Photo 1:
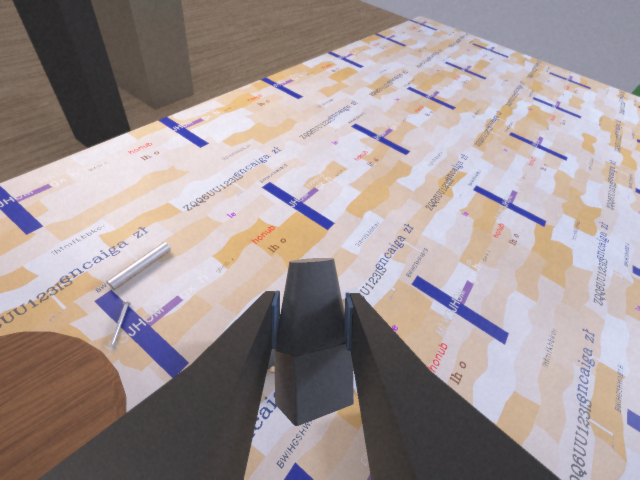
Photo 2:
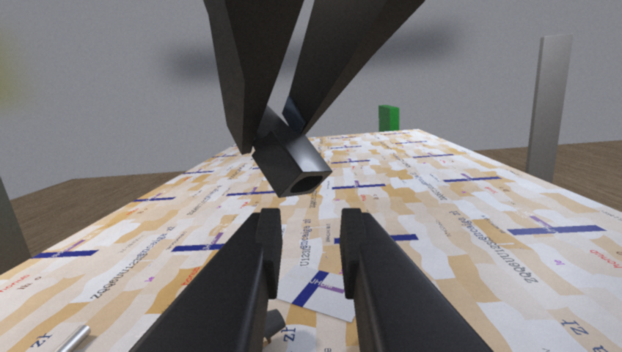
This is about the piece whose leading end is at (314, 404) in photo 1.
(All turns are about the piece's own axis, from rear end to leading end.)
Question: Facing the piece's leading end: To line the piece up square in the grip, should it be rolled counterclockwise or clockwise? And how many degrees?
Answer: 32° counterclockwise

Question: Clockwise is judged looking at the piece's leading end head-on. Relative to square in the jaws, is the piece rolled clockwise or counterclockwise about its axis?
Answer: clockwise

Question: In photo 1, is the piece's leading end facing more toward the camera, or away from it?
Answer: away

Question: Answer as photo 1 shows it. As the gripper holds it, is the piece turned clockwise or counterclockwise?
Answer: counterclockwise
